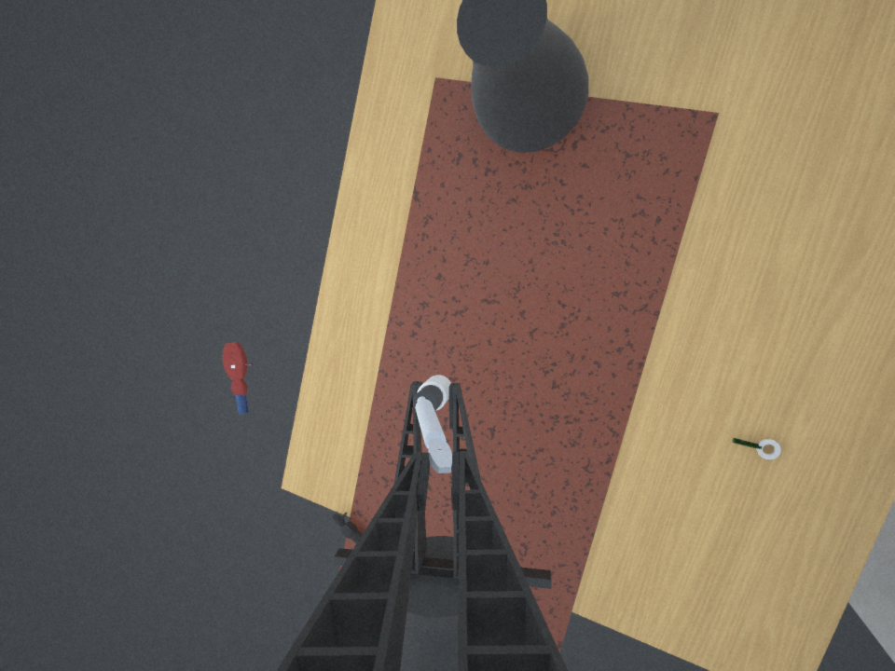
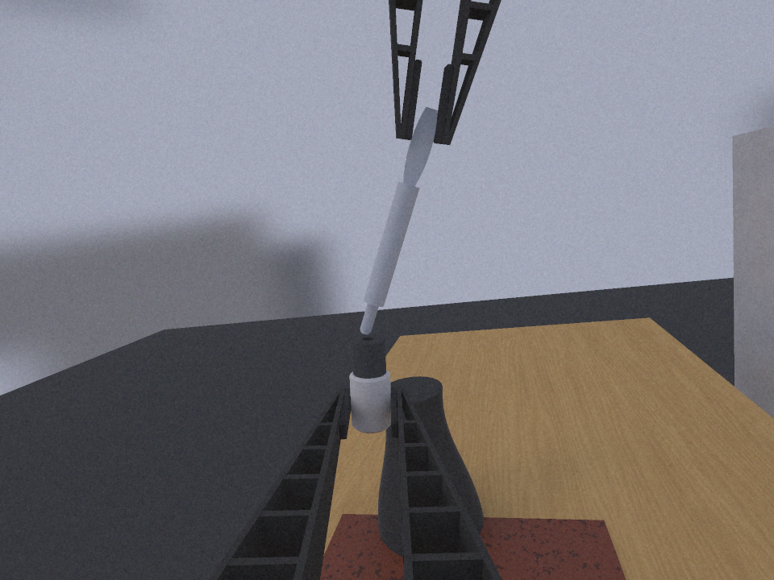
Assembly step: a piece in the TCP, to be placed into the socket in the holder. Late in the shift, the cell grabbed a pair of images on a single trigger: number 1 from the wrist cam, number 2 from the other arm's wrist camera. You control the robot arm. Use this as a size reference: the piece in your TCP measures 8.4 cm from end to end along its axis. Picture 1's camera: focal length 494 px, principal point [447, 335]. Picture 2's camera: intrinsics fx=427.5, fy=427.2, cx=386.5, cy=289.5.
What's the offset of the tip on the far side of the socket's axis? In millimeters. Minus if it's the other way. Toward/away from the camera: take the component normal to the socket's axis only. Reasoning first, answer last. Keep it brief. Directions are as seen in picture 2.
Picture 2: tip at [364, 333], socket at [368, 338]
Picture 1: tip at [421, 400], socket at [425, 402]
Let g be the gap along the axis, d the offset away from picture 2's camera, and s the offset to the right in picture 2
s ≈ -1.3 mm
In picture 2 it looks 2.3 mm out along the axis: 0.96 g + 0.27 d = 2.3
In picture 1 it looks 0.3 mm out along the axis: 0.32 g - 0.66 d - 0.68 s = 0.3
Solving: g = 1.9 mm, d = 1.8 mm
Final answer: 1.8

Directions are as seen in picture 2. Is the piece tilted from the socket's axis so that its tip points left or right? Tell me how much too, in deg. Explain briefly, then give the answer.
Tip at [364, 333]
50 mm back along its center line: [402, 206]
If it were straight, that would be at [359, 200]
The difference has a component of 42.8 px right
At about 2.75 px/mm, that's 42.8 / 2.75 = 15.6 mm
Its back end leans asin(15.6 / 50) = 18° that way, so its tip points left
Final answer: 18° left

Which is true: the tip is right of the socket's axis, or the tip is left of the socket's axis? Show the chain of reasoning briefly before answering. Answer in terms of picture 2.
Tip at [364, 333], socket at [368, 338]
Gap along the axis ≈ 1.9 mm
Pushed straight in, it lands at [364, 337]
Its miss has a component of 3.5 px left
Scale that way ≈ 2.61 px/mm
Offset = 3.5 / 2.61 = 1.3 mm
Final answer: Left

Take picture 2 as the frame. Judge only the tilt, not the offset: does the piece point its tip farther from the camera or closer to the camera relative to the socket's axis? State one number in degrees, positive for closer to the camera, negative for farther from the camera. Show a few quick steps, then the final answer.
If it were straight, the piece would be seen about 75° from end-on
It's seen about 72° from end-on
Its back end leans 75 - 72 = 3° closer to the camera, so its tip points farther from the camera
Final answer: -3
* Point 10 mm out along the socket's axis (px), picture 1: [420, 407]
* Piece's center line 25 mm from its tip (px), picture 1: [426, 415]
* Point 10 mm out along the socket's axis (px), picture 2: [367, 313]
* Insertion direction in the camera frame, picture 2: [0.03, 0.99, 0.16]
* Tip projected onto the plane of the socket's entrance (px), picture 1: [422, 399]

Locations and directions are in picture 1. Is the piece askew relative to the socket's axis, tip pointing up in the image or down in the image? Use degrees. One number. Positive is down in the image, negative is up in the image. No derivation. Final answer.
-2

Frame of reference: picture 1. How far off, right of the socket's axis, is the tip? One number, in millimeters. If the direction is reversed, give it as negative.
-1.4

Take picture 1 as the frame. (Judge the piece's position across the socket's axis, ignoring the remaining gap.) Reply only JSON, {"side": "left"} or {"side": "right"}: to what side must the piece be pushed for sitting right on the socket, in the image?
{"side": "right"}
